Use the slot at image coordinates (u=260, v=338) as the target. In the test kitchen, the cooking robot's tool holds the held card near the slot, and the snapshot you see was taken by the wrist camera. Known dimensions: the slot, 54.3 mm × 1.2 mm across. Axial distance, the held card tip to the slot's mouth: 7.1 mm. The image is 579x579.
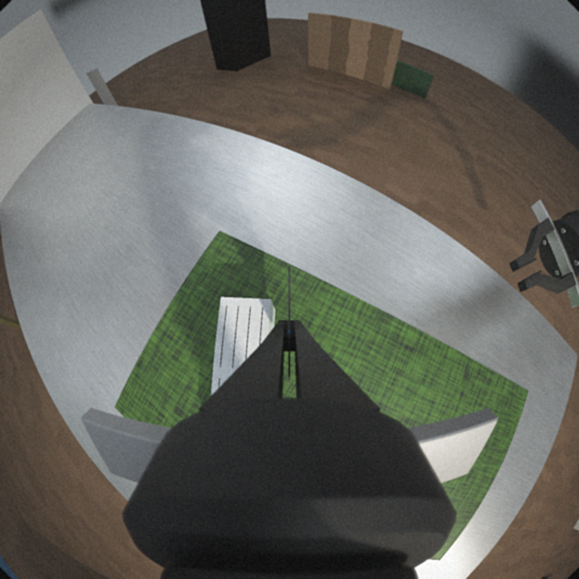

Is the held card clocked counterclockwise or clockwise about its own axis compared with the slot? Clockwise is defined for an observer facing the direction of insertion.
counterclockwise
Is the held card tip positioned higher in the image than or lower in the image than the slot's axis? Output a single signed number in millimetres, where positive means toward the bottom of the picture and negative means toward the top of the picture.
-8.3
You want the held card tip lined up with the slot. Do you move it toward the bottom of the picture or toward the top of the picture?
down
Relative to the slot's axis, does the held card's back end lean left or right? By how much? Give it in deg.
2.2 degrees right
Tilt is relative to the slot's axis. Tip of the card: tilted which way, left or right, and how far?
2.2° to the left
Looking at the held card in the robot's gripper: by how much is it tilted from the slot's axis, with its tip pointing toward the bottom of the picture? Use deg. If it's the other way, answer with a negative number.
-9.1
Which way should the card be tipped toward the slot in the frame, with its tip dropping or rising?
dropping
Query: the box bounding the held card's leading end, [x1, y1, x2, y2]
[289, 295, 290, 358]
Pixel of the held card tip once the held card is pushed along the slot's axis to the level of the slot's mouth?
[290, 328]
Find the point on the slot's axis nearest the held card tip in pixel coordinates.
[258, 337]
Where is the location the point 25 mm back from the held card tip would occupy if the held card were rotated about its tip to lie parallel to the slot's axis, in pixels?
[288, 320]
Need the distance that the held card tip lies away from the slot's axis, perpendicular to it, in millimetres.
26.3
